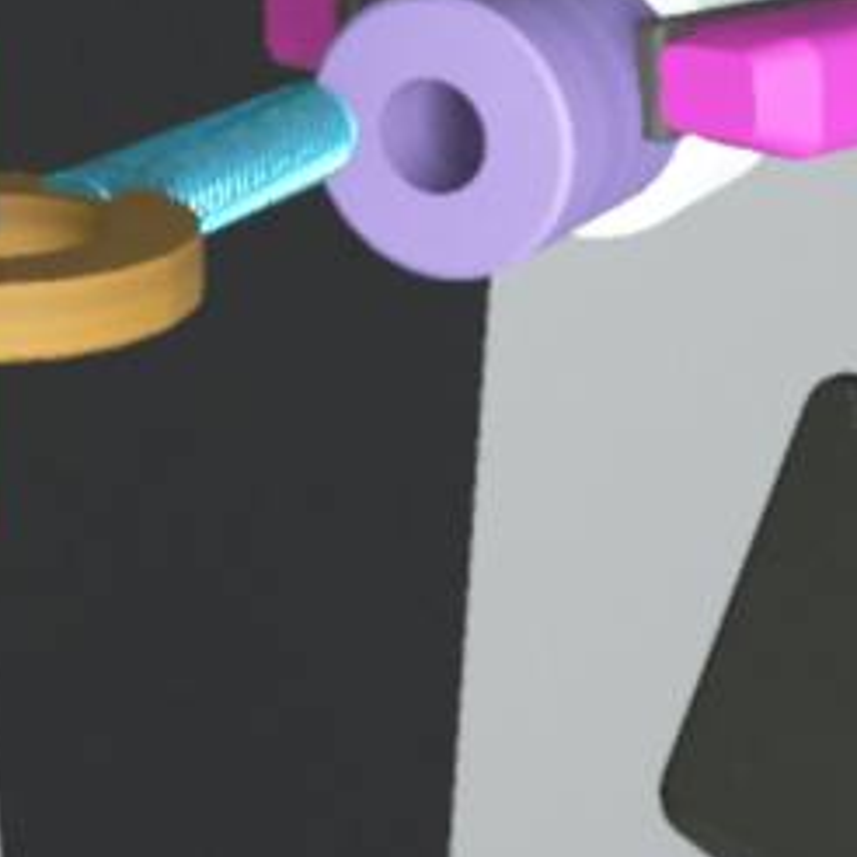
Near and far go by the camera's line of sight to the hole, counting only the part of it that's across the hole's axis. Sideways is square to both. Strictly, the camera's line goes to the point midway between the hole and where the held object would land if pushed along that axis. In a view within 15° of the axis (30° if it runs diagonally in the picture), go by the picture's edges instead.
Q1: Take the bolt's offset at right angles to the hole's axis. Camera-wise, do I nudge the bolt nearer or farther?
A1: nearer
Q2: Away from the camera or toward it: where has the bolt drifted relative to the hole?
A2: Away from it
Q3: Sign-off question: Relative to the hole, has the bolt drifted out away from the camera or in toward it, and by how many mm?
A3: Out away from the camera, 6 mm
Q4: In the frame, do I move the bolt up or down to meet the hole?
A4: down
